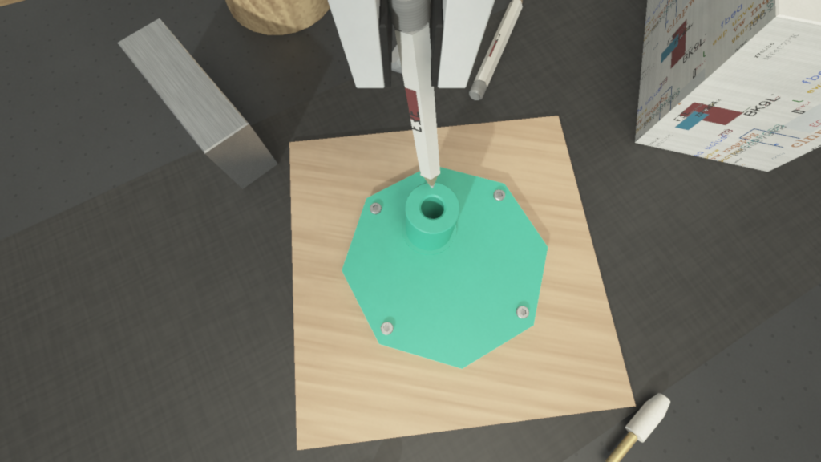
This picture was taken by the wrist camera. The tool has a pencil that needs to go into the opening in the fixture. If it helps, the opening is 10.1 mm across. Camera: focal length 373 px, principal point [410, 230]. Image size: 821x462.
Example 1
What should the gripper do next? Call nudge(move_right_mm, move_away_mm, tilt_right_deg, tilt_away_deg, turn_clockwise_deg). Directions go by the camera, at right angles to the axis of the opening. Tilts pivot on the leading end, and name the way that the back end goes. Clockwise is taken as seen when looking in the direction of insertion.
nudge(1.5, -6.2, 7, -2, 0)
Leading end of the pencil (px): [432, 187]
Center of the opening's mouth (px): [432, 207]
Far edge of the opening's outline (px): [434, 196]
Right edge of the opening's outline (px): [444, 209]
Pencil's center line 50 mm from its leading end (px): [422, 111]
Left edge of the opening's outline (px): [421, 205]
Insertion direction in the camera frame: [-0.01, 0.29, 0.96]
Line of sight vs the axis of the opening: 21 deg
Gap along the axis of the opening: 7 mm
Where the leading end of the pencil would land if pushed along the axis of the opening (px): [431, 193]
